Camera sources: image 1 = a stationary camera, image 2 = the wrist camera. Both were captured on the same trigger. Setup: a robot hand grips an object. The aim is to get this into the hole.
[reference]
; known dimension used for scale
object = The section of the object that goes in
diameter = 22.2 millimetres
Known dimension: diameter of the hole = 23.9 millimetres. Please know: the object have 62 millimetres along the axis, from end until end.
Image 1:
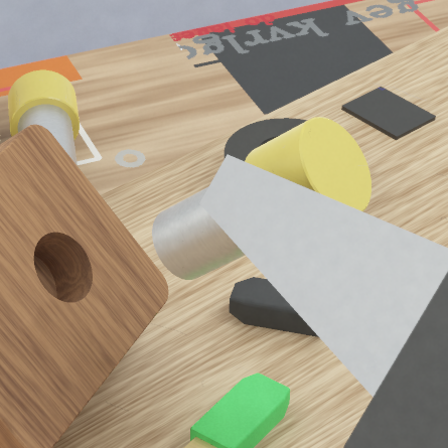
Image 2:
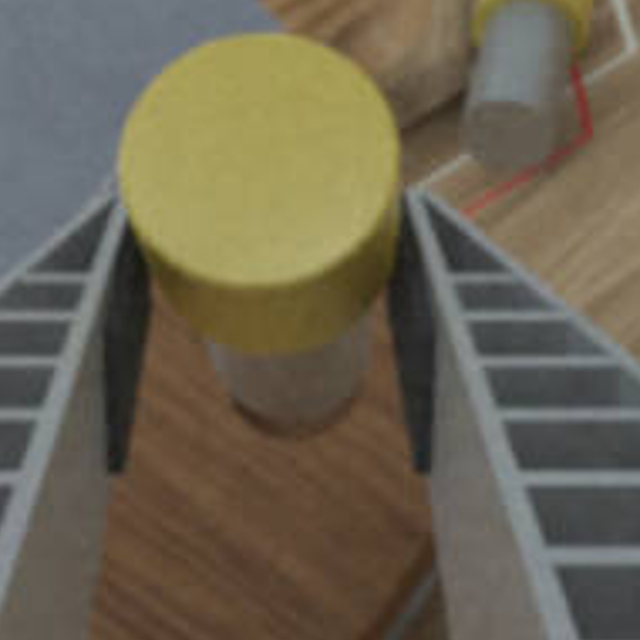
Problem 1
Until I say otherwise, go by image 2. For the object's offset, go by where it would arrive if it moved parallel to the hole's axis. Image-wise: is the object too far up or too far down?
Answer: Too far down
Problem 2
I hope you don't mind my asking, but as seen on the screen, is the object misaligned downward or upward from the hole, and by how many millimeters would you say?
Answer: Downward, 10.0 mm
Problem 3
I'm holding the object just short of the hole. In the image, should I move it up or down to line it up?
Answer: up
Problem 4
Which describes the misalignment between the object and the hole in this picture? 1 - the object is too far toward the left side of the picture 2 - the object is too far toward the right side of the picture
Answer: 2
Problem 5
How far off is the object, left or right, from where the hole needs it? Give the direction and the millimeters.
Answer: 3.3 mm right
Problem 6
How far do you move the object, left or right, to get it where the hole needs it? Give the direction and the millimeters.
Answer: 3.3 mm left
